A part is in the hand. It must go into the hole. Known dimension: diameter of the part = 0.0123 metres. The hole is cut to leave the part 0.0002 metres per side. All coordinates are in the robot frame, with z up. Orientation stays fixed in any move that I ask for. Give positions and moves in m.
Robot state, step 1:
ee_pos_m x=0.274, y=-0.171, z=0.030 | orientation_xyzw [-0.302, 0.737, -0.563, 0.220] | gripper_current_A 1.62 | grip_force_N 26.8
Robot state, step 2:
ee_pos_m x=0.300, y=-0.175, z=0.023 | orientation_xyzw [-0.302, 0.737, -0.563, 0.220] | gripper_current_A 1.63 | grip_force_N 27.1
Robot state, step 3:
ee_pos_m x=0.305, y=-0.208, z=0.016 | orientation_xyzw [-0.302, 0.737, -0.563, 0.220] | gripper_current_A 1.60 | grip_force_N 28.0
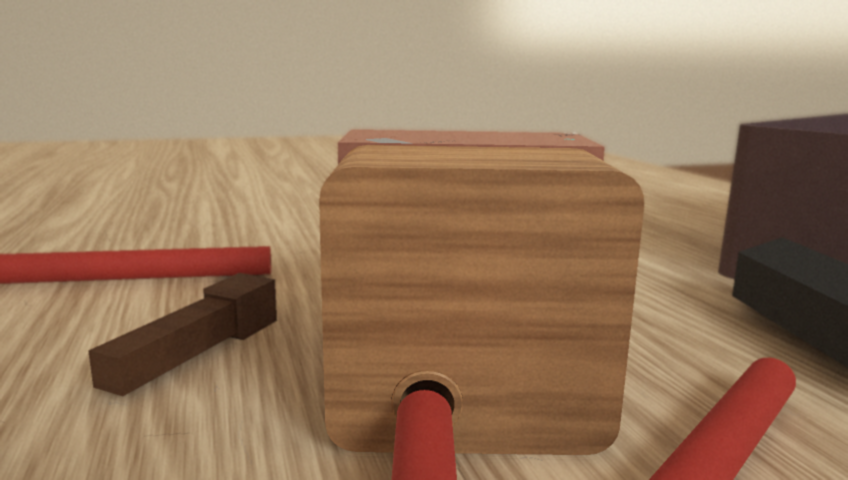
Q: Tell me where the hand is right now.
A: x=0.305, y=-0.208, z=0.016

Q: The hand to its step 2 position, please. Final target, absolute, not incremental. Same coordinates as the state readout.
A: x=0.300, y=-0.175, z=0.023

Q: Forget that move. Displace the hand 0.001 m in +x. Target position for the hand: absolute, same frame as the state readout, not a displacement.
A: x=0.306, y=-0.208, z=0.016

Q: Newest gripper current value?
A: 1.60 A
